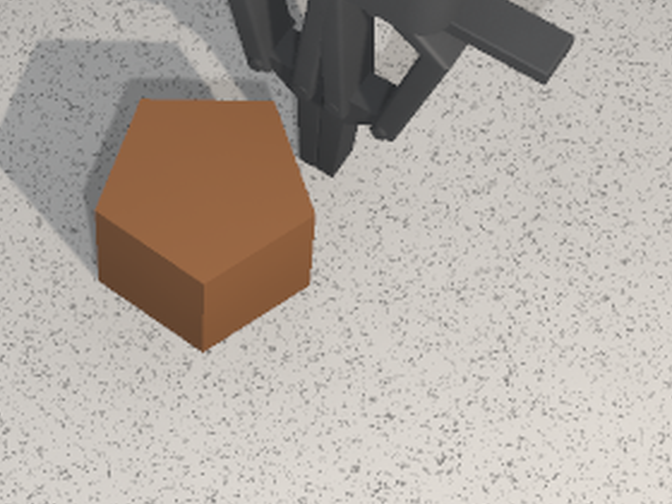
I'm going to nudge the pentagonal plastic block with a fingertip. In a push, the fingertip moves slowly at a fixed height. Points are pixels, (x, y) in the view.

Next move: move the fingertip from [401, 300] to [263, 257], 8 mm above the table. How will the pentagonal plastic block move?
It slides along with almost no turn.
